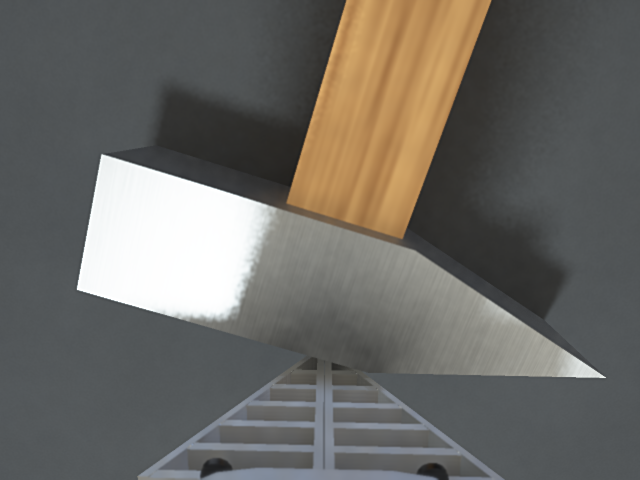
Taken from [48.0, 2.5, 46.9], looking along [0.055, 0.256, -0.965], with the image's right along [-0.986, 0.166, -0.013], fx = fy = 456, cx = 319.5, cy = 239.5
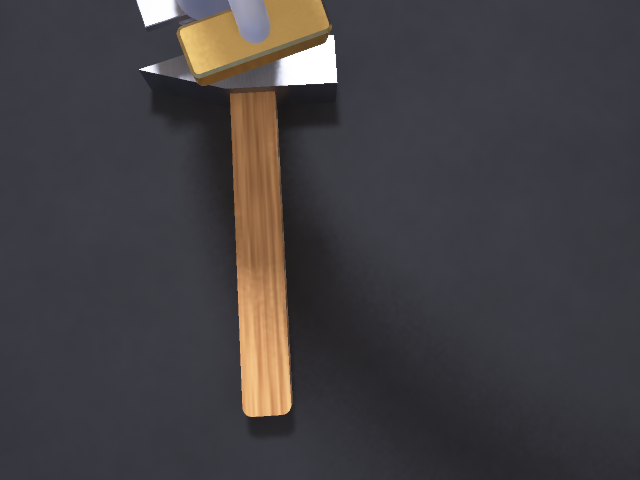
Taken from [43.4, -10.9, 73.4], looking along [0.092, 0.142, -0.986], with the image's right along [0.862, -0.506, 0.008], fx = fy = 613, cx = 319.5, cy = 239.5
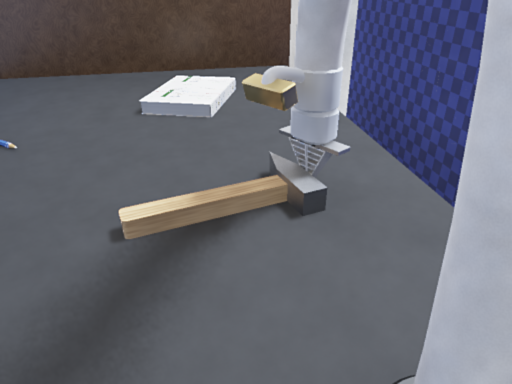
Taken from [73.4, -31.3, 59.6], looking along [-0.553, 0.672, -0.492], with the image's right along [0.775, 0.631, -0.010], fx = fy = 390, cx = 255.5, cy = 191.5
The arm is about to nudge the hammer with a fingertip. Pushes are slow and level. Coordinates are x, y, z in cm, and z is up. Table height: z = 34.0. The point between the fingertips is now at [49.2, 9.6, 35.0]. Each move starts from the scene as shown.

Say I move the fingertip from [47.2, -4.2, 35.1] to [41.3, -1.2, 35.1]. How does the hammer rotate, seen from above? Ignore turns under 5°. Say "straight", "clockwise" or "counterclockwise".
clockwise

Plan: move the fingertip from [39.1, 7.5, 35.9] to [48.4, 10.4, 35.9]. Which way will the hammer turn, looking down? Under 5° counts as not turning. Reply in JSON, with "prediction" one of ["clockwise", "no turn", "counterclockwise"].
{"prediction": "clockwise"}

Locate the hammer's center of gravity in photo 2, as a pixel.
[259, 90]

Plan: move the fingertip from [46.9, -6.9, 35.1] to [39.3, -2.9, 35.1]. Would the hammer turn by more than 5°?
Yes

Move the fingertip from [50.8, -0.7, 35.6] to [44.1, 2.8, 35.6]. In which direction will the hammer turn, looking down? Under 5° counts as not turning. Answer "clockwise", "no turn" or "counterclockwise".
clockwise

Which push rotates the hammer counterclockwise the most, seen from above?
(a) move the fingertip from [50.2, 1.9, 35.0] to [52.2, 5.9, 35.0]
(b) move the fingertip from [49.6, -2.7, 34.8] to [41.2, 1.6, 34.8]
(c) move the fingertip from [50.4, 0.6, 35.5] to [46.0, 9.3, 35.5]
(a)

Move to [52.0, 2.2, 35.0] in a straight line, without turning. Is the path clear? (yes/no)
no
